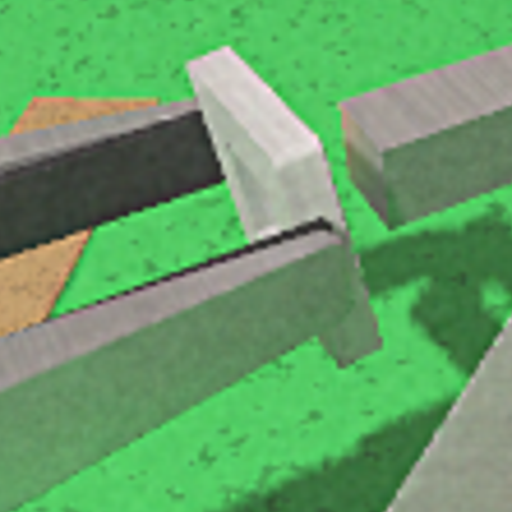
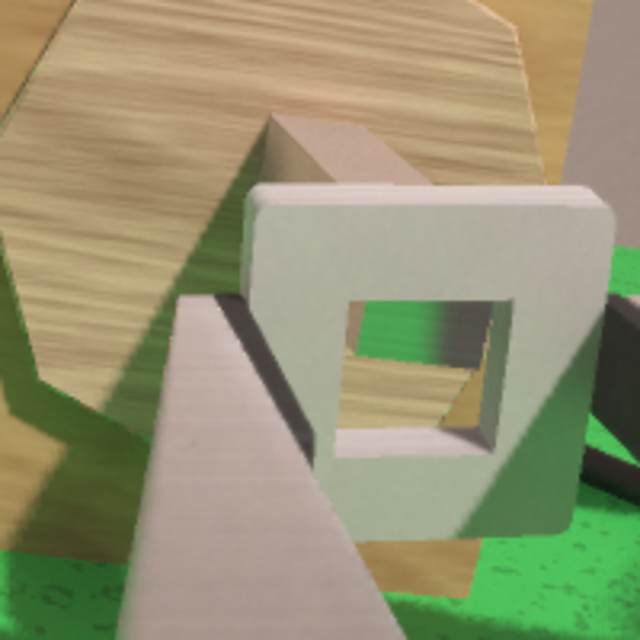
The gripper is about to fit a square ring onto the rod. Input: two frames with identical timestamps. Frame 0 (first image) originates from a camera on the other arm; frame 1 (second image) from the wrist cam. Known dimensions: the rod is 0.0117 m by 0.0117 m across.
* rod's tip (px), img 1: [364, 165]
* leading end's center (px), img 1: [304, 192]
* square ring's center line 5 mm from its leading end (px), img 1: [265, 211]
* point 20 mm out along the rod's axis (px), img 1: [199, 225]
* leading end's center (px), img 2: [408, 353]
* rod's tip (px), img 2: [430, 300]
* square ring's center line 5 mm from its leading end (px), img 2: [422, 377]
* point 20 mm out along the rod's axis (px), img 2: [492, 368]
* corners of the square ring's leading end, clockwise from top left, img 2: [245, 182], [596, 185], [551, 505], [222, 512]
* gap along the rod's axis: 6.7 mm
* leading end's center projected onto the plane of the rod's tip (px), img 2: [391, 331]
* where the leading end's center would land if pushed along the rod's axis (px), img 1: [356, 174]
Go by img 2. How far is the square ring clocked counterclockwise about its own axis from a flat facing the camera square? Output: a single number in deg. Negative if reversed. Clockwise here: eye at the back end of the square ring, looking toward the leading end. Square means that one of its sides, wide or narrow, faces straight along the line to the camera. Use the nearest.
-33.2
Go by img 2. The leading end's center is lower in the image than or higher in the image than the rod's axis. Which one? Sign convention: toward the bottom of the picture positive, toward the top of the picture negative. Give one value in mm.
2.8
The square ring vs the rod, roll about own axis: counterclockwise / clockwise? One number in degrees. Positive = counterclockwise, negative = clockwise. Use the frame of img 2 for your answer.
7.0
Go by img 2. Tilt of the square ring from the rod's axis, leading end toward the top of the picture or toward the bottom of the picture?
up
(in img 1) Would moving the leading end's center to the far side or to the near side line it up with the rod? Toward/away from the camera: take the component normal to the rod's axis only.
near side
